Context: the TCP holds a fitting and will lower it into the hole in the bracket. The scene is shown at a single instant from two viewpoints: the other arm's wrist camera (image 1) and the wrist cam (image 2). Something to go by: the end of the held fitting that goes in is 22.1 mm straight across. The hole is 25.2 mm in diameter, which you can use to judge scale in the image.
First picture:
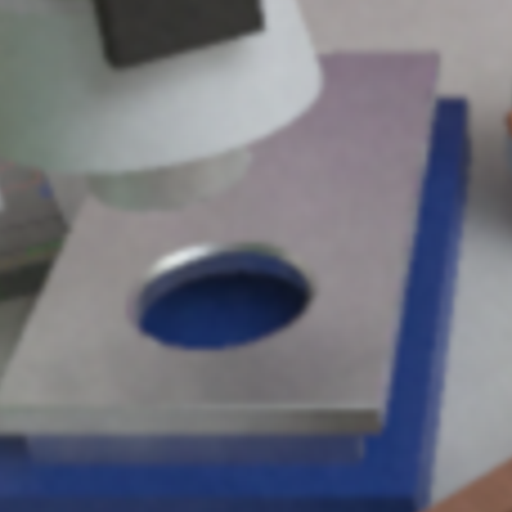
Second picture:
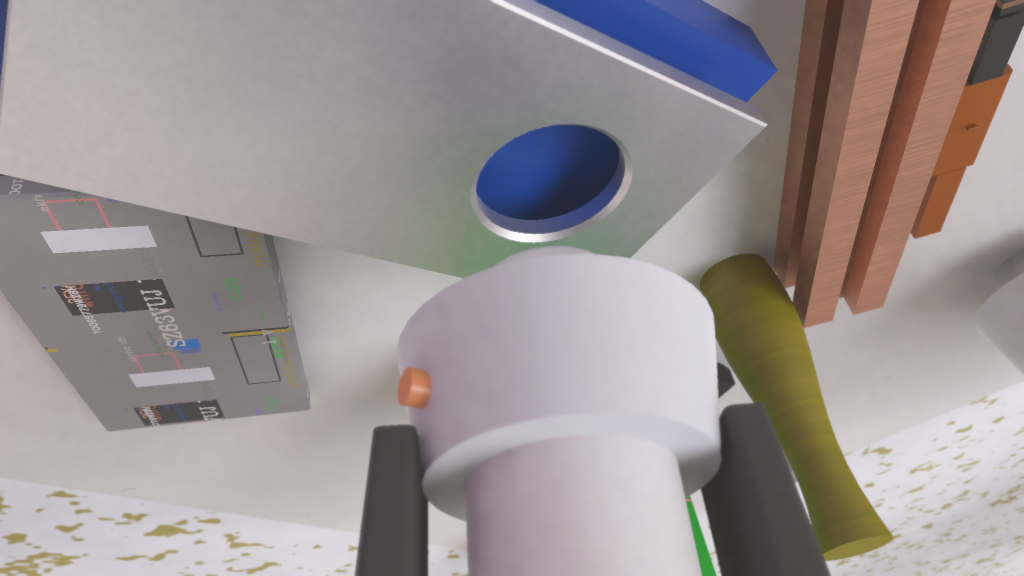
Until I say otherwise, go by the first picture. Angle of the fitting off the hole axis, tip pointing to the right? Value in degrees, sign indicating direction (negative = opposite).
1
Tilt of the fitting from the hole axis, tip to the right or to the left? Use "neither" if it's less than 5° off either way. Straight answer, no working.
neither
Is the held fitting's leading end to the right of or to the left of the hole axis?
Left
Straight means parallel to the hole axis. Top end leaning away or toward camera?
away
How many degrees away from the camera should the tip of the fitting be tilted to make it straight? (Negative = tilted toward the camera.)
6°
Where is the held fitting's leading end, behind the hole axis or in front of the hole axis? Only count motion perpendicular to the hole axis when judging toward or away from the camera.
Behind
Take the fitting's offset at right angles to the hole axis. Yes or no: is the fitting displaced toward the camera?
No
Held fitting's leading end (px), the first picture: [170, 178]
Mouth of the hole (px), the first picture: [221, 293]
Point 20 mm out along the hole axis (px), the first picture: [201, 171]
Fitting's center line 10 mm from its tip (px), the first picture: [156, 110]
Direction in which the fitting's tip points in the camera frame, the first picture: [0.10, 0.87, 0.48]
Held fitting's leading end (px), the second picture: [547, 290]
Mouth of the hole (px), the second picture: [552, 188]
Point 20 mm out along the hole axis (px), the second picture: [580, 284]
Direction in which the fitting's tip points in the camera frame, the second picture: [-0.07, -0.80, 0.59]
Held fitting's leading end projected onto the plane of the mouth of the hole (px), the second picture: [525, 205]
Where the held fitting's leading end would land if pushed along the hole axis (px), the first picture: [189, 286]
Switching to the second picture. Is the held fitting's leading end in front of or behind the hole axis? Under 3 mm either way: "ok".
ok
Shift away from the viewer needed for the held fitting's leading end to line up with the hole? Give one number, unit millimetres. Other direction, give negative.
-2.2
